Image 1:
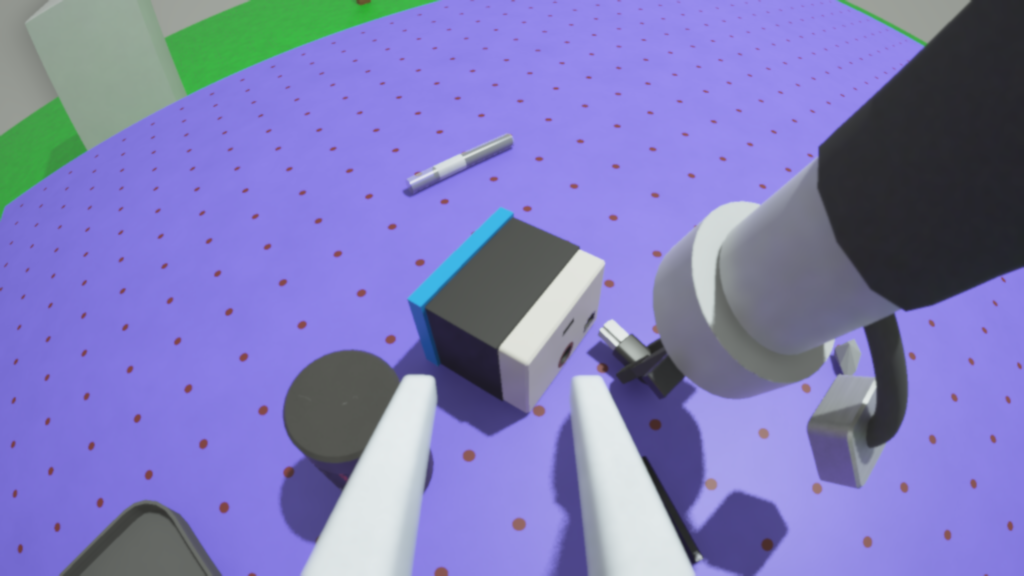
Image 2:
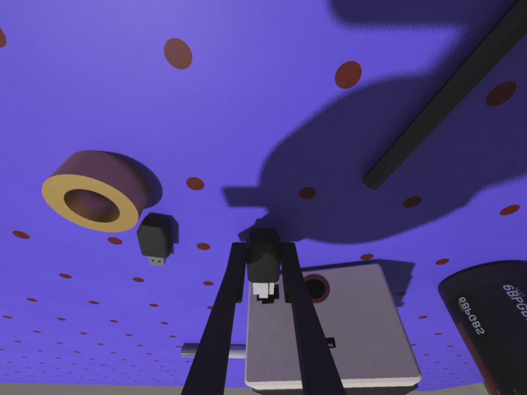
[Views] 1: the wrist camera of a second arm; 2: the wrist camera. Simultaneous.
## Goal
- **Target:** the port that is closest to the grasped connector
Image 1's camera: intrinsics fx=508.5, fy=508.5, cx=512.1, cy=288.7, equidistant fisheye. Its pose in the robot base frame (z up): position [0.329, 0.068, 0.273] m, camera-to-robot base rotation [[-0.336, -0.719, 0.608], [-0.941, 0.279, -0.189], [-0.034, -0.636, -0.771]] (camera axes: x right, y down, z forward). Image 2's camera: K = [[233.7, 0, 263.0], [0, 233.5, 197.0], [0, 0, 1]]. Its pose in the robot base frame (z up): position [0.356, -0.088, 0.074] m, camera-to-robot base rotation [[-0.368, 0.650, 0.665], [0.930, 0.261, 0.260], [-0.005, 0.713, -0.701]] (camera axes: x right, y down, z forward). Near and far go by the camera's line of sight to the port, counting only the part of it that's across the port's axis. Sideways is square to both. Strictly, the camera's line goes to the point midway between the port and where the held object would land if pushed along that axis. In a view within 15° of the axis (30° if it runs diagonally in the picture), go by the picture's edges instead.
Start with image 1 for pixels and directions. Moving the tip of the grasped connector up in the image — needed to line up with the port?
No
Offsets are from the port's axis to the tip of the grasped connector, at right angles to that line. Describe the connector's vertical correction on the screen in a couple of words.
Move it down
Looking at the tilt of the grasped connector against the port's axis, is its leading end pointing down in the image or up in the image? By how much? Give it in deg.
16° up
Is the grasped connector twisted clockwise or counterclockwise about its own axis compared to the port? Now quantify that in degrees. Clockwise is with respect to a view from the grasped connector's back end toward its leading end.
1° counterclockwise
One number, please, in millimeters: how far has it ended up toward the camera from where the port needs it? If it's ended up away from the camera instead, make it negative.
+2 mm
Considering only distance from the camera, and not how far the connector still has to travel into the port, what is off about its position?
It is too close to the camera
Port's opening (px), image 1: (589,321)
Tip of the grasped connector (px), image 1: (604,326)
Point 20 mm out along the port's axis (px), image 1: (617,336)
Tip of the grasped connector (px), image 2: (263,289)
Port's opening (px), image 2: (267,292)
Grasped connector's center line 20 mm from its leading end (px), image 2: (263,268)
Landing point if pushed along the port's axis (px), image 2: (267,296)
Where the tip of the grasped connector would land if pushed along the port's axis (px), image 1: (589,319)
